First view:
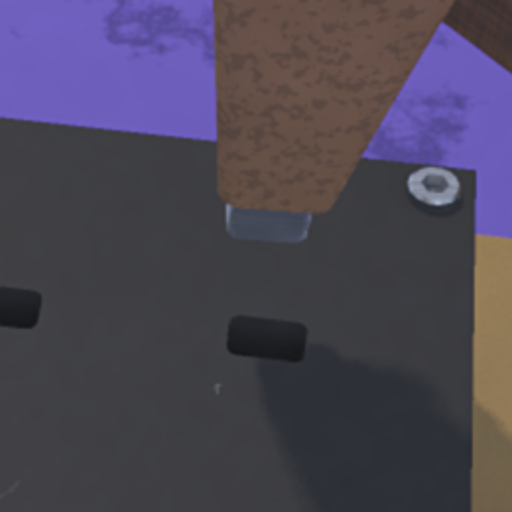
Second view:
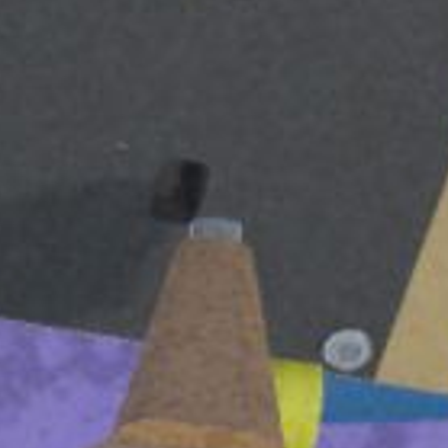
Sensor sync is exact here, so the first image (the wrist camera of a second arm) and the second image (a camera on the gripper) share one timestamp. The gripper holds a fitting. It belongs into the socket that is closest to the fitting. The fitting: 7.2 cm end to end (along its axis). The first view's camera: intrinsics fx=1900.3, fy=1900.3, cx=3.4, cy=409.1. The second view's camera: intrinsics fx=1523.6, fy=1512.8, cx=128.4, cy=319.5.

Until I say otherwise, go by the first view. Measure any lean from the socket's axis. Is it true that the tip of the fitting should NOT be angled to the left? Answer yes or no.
yes

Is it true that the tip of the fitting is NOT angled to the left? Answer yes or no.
no

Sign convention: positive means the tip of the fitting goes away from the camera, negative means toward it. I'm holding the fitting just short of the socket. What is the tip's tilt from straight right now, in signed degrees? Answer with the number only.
4

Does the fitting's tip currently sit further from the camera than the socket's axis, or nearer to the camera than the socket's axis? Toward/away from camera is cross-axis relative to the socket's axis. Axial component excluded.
Further

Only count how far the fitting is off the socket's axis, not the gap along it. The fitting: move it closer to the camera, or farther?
Closer

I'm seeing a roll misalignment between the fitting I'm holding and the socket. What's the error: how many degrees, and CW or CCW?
6° CCW

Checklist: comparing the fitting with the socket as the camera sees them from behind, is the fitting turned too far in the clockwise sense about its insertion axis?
No

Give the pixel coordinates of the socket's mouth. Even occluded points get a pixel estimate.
(267, 338)

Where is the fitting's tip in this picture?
(265, 221)

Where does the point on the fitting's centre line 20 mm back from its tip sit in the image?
(295, 100)

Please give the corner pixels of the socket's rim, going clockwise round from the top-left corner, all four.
(230, 314), (308, 323), (305, 363), (225, 354)

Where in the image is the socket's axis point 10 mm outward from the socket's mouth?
(276, 282)

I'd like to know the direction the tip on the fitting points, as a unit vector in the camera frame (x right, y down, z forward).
[-0.05, 0.56, 0.83]

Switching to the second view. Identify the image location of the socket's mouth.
(178, 191)

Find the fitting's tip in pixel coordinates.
(213, 248)

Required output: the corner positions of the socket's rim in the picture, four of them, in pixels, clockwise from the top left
(162, 155), (211, 164), (195, 226), (147, 218)

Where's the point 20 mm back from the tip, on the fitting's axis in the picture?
(203, 352)

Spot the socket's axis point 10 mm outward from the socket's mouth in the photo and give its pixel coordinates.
(179, 232)

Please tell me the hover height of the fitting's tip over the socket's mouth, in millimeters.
16

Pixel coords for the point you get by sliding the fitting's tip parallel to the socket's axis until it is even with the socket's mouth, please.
(209, 182)

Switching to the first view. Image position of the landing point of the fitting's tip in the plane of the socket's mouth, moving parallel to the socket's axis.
(251, 314)

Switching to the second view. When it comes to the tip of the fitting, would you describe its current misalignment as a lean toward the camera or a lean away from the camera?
Toward

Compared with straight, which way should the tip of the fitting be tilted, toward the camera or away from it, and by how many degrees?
Away from the camera, 2°
